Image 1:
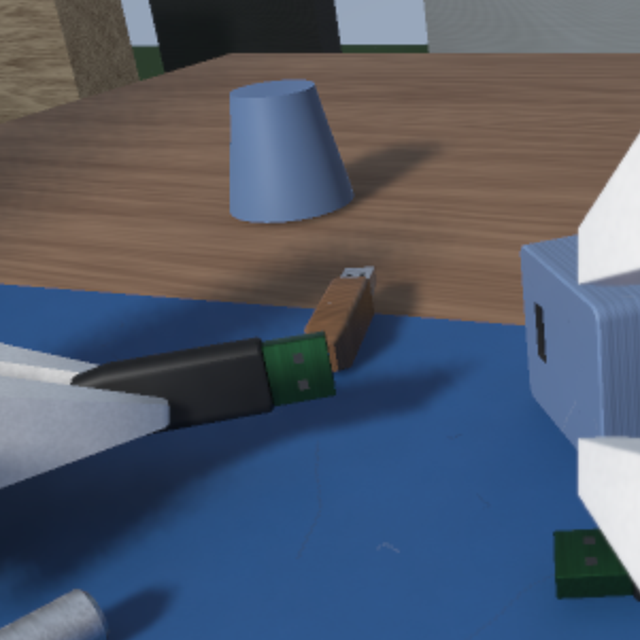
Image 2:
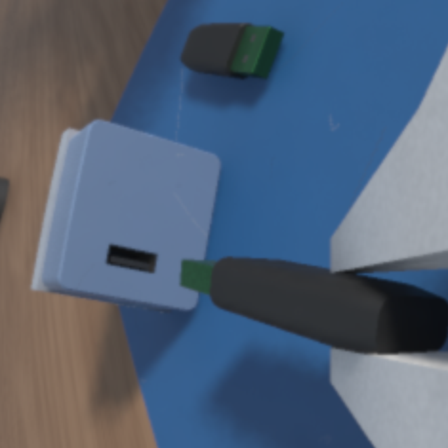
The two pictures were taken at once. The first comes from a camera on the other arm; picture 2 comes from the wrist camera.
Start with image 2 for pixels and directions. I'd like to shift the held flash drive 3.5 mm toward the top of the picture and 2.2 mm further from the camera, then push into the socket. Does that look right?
Not yet. Swing the held flash drive's back end 7.0 degrees toward the top of the picture, pivoting on its tip. Roll it 8.9 degrees clockwise, as seen from its back end. Then make that move, and push it straight in.

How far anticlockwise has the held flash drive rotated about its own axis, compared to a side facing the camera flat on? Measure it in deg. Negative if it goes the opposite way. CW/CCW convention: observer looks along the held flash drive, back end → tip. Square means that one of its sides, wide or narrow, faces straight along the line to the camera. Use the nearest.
10.7

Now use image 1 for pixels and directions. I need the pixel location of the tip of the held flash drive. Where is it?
(330, 363)

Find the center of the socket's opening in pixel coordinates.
(540, 332)

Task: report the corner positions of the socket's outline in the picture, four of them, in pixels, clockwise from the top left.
(534, 300), (542, 308), (546, 364), (538, 355)

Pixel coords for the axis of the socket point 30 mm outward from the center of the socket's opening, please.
(394, 364)

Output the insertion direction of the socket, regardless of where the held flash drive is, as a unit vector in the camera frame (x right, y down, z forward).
[0.94, -0.21, 0.27]

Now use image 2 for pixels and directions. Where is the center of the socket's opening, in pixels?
(132, 258)

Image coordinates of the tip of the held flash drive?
(212, 273)

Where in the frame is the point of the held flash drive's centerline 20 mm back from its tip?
(279, 290)

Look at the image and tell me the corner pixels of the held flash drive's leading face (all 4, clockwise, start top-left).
(181, 258), (244, 261), (241, 287), (178, 286)

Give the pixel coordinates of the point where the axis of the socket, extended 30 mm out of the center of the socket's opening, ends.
(192, 254)

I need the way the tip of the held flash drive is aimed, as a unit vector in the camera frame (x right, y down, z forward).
[-0.57, -0.17, 0.80]

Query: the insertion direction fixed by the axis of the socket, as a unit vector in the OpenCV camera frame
[-0.58, -0.05, 0.81]

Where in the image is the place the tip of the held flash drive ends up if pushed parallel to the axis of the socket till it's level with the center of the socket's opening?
(123, 274)

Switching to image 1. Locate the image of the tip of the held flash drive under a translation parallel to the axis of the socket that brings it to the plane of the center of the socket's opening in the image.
(533, 319)
